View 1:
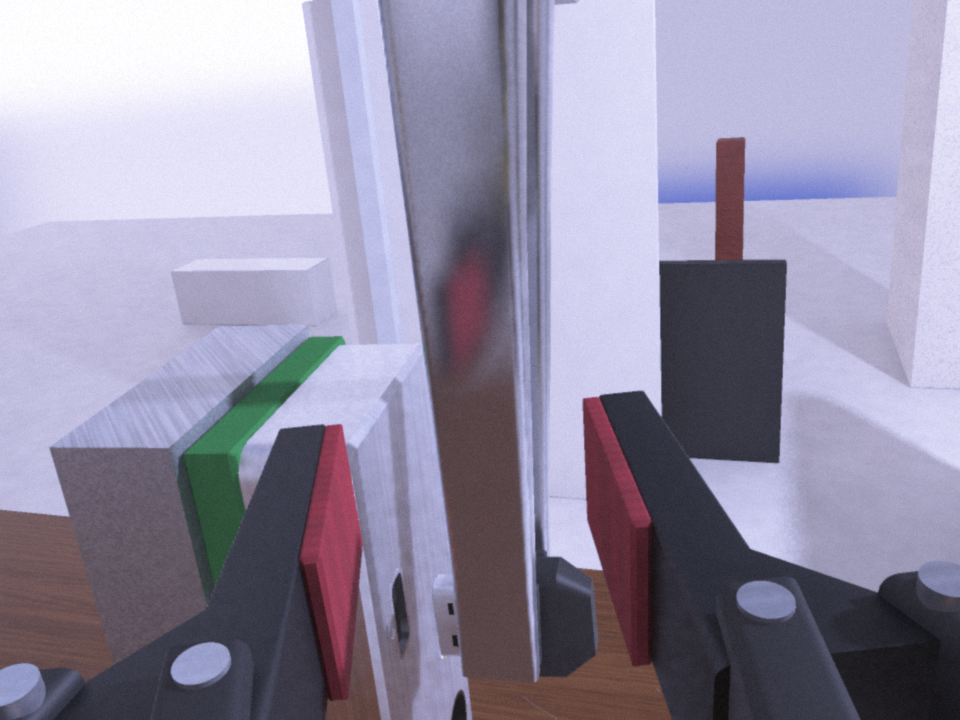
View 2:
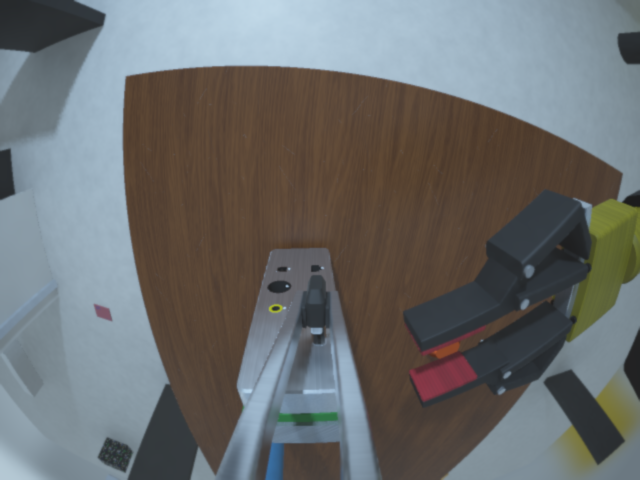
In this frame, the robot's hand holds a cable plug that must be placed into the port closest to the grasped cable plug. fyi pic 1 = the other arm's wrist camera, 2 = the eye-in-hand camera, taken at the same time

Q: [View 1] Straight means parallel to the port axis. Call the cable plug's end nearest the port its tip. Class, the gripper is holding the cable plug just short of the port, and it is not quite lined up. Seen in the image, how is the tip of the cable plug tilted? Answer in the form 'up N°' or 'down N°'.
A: down 2°
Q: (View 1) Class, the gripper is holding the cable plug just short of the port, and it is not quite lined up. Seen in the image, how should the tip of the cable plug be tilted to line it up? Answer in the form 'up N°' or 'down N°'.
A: up 2°
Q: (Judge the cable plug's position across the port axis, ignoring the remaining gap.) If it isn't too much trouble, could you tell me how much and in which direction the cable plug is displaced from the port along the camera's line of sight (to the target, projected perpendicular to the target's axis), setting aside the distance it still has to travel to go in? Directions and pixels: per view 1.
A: 1.3 mm away from the camera
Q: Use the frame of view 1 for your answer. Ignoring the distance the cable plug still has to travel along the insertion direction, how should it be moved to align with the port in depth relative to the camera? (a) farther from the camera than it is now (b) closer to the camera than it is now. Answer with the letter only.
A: b
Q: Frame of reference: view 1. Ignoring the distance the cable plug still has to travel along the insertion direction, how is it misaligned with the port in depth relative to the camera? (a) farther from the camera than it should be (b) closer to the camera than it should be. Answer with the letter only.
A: a
